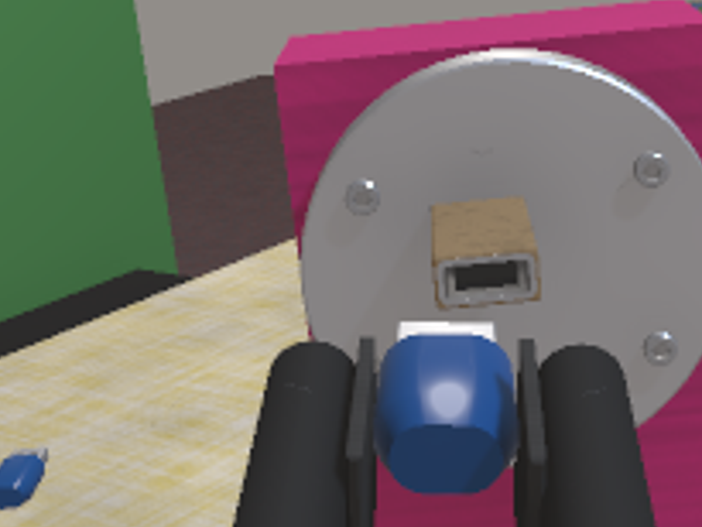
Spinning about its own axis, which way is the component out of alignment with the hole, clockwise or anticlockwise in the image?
It's out clockwise.
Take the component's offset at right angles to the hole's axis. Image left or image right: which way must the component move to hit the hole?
Image right
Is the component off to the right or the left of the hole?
It's off to the left.
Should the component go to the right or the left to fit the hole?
It should go to the right.
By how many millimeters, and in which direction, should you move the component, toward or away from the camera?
4.2 mm away from the camera
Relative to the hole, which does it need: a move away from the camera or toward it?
away
